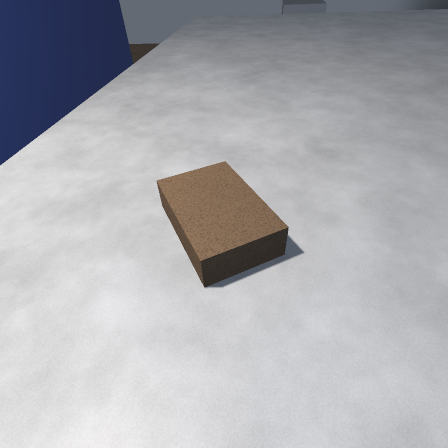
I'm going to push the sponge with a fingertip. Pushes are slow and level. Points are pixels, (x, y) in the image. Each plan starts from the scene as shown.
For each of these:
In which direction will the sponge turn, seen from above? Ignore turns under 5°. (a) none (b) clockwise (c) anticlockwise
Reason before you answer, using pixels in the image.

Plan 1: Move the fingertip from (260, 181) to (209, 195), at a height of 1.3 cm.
Center of mass: (216, 215)
Looking along the push, its line passes 2.3 cm right of the center of mass.
Pushing on the right turns it counterclockwise.
Answer: c

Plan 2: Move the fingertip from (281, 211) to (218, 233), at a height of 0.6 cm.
Center of mass: (216, 215)
Looking along the push, its line passes 1.2 cm left of the center of mass.
Pushing on the left turns it clockwise.
Answer: b

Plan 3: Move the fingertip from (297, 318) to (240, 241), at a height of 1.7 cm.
Center of mass: (216, 215)
Looking along the push, its line passes 0.1 cm right of the center of mass.
That leaves almost no lever to turn it.
Answer: a

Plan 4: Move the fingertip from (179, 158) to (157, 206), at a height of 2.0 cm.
Center of mass: (216, 215)
Looking along the push, its line passes 4.1 cm right of the center of mass.
Pushing on the right turns it counterclockwise.
Answer: c

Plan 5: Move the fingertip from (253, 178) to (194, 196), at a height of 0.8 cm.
Center of mass: (216, 215)
Looking along the push, its line passes 3.4 cm right of the center of mass.
Pushing on the right turns it counterclockwise.
Answer: c

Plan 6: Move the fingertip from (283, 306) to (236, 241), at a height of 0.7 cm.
Center of mass: (216, 215)
Looking along the push, its line passes 0.3 cm right of the center of mass.
That leaves almost no lever to turn it.
Answer: a
